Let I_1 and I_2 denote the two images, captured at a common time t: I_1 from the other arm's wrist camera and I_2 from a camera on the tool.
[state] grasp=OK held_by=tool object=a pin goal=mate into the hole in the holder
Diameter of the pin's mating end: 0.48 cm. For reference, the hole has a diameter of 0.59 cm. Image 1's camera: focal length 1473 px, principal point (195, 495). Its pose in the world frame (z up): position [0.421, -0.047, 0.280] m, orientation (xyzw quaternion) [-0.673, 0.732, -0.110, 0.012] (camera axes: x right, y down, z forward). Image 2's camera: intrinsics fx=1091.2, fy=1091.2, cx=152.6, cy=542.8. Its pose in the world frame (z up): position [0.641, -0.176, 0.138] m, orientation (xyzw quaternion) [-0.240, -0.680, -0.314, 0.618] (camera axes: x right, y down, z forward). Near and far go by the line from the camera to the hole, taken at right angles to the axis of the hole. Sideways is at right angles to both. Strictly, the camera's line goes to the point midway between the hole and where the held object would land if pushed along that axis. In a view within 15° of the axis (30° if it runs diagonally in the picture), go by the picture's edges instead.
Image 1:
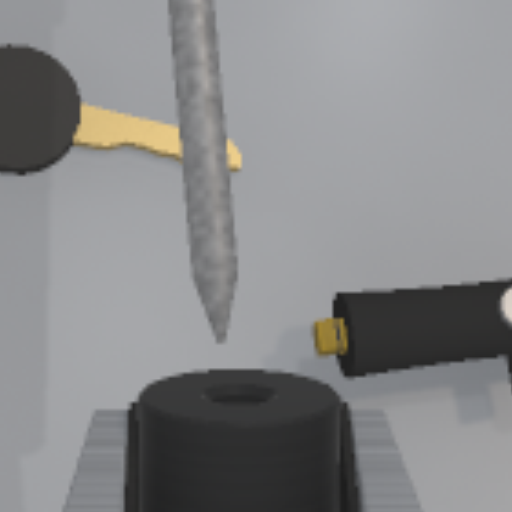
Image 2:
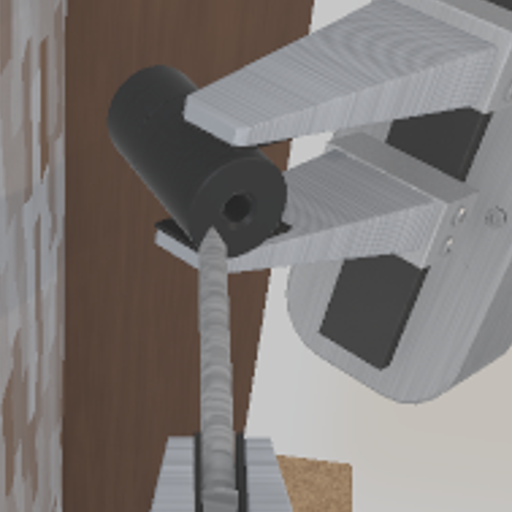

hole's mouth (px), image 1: (239, 393)
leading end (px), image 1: (221, 343)
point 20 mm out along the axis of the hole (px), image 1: (241, 192)
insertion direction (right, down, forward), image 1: [0.00, 0.94, 0.33]
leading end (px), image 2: (212, 228)
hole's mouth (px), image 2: (239, 210)
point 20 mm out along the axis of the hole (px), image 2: (289, 265)
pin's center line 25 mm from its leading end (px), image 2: (214, 307)
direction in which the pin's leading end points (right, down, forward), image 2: [0.02, -0.73, 0.69]
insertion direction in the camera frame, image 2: [-0.38, -0.67, 0.63]
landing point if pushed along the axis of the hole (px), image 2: (204, 219)
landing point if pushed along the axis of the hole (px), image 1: (221, 376)

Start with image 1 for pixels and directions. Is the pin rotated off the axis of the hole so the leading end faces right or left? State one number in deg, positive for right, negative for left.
5

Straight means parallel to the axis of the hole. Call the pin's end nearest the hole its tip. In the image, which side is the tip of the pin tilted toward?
Right

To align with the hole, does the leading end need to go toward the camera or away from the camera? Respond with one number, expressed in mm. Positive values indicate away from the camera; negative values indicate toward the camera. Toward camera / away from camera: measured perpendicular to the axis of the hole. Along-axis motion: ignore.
-7

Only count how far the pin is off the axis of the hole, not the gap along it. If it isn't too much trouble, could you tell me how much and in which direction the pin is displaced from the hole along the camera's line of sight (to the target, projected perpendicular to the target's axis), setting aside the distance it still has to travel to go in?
7 mm away from the camera

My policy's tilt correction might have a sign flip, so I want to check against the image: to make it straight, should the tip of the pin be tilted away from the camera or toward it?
The tip should be tilted away from the camera.

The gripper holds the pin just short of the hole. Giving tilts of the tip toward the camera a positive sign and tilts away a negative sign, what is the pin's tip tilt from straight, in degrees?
+23°

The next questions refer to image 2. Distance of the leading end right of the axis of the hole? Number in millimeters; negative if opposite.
-6

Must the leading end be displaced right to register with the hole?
yes
